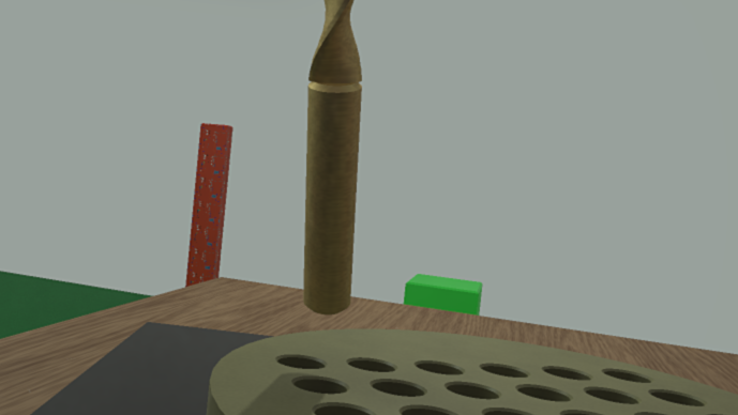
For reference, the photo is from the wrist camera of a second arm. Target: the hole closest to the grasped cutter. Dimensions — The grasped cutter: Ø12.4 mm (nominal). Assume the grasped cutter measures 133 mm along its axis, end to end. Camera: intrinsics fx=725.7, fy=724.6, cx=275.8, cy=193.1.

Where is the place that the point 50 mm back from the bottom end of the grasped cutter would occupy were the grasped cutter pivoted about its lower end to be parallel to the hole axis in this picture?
(345, 114)
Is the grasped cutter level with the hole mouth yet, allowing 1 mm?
No
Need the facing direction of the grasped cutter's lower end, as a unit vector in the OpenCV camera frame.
[-0.01, 0.92, 0.39]
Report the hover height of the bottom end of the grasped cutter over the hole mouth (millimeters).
15.4 mm
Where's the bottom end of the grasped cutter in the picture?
(326, 304)
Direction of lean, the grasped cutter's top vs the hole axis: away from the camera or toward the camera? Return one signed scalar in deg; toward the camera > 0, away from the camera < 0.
+22
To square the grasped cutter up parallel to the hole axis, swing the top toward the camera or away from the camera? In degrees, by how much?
Away, 22°
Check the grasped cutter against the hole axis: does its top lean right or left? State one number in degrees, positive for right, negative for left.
-3
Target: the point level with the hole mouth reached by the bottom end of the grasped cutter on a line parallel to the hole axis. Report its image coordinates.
(320, 362)
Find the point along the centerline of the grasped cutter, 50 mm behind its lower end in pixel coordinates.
(333, 121)
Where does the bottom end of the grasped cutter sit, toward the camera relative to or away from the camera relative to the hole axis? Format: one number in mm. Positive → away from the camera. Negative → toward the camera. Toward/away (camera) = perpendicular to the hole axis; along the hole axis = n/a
+1.0
